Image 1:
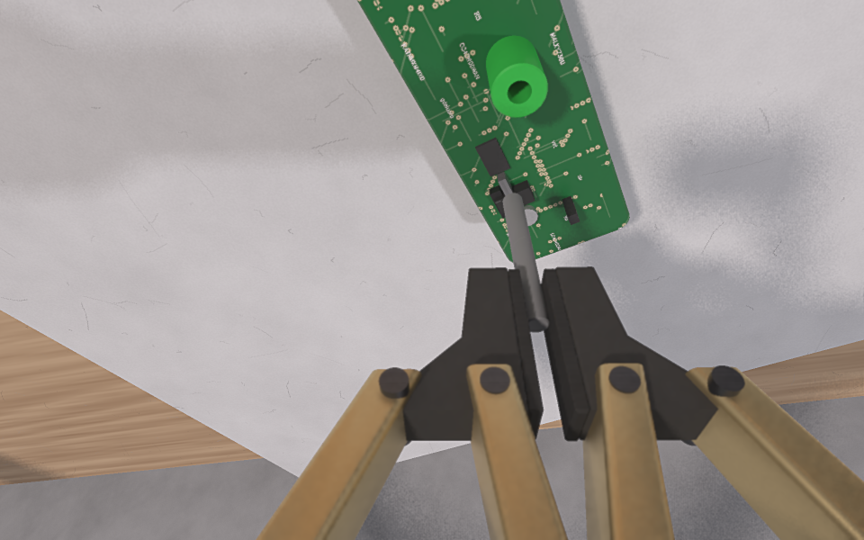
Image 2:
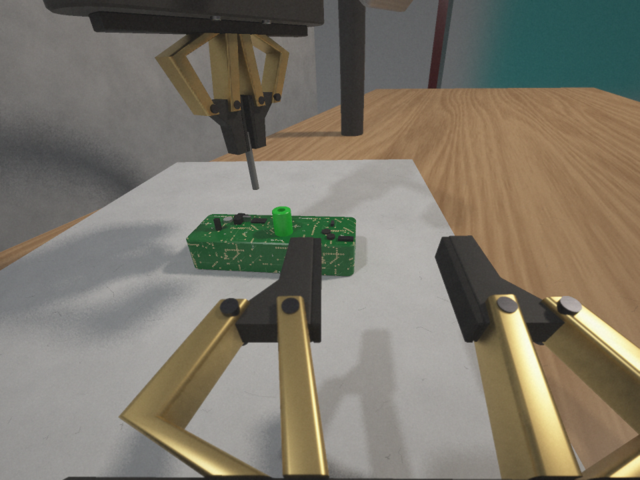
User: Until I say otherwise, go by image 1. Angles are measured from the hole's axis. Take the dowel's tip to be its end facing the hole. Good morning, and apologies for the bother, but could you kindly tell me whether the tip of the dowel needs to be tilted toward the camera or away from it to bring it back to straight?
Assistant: Away

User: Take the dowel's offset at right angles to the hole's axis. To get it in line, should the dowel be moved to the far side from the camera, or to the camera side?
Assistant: To the camera side, 20.6 mm.

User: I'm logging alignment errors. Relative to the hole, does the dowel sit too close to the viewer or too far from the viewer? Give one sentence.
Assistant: It sits too far from the viewer.

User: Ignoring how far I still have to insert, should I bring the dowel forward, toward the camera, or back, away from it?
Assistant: I should bring it forward.

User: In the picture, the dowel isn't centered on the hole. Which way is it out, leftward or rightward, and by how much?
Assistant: Leftward, 6.7 mm

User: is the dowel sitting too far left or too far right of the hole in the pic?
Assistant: too far left
